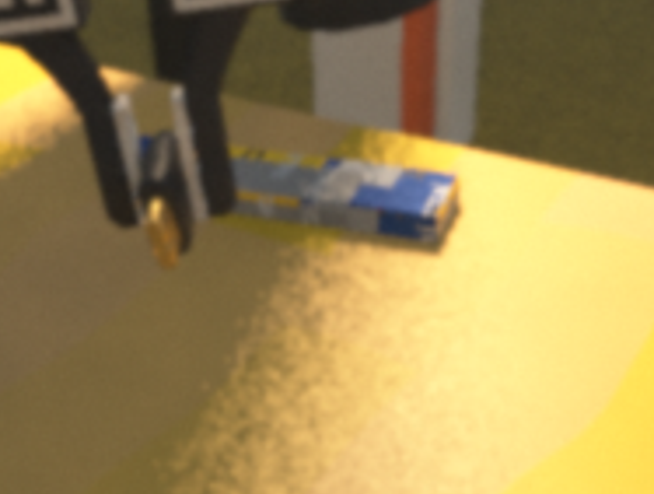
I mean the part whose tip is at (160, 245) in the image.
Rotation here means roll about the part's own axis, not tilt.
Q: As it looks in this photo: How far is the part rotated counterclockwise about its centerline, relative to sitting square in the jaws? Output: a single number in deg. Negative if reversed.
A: +8
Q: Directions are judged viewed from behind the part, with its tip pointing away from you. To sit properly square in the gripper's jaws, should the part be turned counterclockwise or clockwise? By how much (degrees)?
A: 8 deg counterclockwise
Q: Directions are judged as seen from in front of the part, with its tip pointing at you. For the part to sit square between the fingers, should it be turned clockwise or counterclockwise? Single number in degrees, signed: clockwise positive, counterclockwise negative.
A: +8
